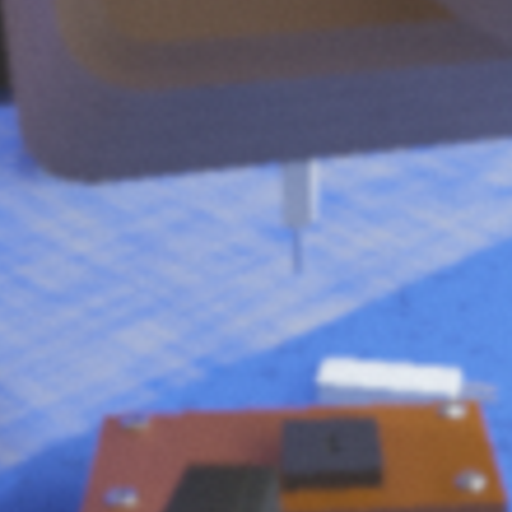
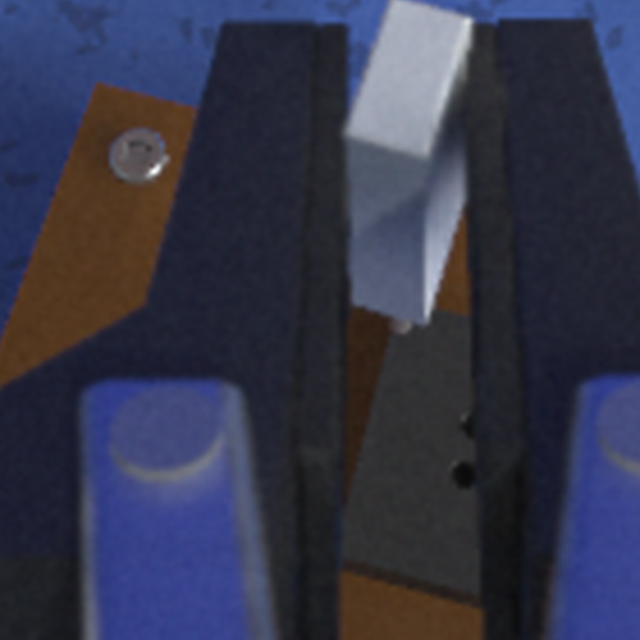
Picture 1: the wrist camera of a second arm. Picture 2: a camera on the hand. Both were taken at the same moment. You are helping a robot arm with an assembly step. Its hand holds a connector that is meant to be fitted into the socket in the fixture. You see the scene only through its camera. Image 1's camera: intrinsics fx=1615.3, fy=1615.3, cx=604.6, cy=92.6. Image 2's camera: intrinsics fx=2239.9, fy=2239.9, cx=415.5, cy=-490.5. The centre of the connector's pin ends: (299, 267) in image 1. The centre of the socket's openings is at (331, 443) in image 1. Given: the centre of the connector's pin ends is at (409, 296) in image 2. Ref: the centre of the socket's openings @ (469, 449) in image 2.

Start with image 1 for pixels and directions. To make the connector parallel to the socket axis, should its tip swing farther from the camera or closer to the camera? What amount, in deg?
2° closer

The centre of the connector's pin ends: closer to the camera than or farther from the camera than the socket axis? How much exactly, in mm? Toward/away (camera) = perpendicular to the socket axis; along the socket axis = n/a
1 mm closer

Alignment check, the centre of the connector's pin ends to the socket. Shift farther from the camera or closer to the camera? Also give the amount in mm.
1 mm farther

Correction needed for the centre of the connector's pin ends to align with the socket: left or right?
Right

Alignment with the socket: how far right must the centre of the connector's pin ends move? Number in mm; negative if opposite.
5

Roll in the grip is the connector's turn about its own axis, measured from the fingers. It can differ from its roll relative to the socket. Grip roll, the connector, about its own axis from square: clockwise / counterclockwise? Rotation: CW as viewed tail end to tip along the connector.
Clockwise
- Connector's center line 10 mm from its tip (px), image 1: (297, 205)
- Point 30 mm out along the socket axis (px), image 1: (333, 262)
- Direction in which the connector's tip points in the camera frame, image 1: [-0.03, 0.96, 0.26]
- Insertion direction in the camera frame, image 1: [-0.05, 0.97, 0.23]
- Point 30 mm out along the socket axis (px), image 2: (494, 300)
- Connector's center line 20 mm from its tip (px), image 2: (408, 173)
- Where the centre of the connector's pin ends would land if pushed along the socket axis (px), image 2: (396, 444)
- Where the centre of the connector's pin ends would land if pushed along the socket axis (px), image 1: (297, 447)
